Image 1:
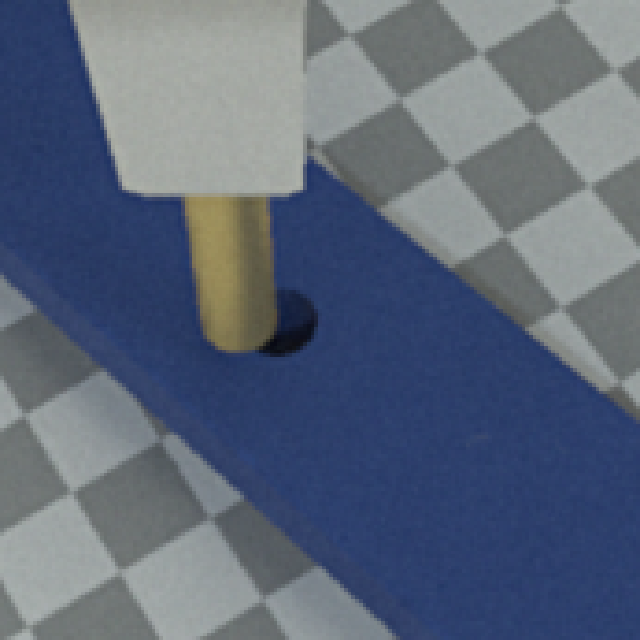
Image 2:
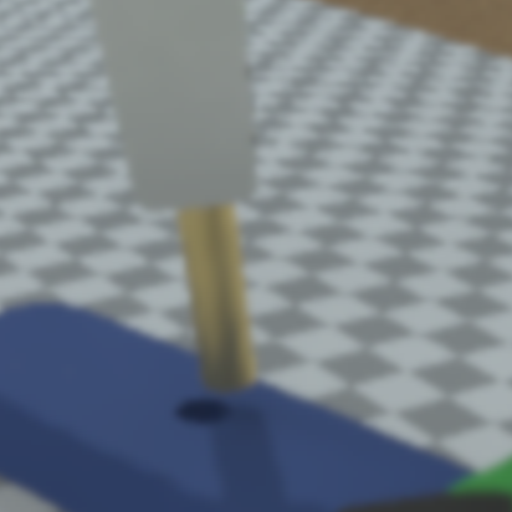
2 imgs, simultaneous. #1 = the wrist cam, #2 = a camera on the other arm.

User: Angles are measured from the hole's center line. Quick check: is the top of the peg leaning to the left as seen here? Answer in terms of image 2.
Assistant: Yes.

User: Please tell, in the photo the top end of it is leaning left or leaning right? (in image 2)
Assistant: left

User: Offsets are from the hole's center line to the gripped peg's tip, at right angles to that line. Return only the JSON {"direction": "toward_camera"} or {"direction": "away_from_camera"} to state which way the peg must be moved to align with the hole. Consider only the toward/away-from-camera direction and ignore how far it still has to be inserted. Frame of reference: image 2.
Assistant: {"direction": "toward_camera"}

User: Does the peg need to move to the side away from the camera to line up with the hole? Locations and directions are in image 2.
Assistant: No

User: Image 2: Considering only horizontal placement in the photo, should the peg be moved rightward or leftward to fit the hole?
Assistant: It should be moved leftward.

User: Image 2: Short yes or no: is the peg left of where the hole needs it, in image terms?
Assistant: No

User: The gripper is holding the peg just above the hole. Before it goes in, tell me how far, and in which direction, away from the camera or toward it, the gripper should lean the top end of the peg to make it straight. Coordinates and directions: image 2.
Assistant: 5 degrees, away from the camera

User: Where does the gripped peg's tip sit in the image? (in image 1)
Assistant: (239, 320)

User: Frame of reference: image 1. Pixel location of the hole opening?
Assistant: (279, 322)

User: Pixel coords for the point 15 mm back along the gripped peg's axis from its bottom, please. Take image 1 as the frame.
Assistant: (228, 220)

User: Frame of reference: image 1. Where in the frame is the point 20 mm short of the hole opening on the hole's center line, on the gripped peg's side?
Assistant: (247, 207)

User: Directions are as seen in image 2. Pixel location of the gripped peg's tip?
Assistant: (229, 378)

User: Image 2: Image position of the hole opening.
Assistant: (204, 410)

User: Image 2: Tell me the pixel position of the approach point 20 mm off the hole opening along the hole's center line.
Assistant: (199, 269)

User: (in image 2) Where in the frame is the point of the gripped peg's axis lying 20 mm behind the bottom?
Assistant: (210, 242)

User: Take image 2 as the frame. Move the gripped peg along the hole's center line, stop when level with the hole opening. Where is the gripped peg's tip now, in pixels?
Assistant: (229, 404)

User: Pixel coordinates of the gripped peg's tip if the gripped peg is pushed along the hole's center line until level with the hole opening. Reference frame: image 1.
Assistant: (245, 340)

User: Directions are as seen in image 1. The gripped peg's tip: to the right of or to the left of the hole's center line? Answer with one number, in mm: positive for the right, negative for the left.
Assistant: -3.8

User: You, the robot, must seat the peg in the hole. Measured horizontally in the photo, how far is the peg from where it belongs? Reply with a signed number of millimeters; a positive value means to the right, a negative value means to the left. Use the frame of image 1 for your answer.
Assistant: -3.8 mm
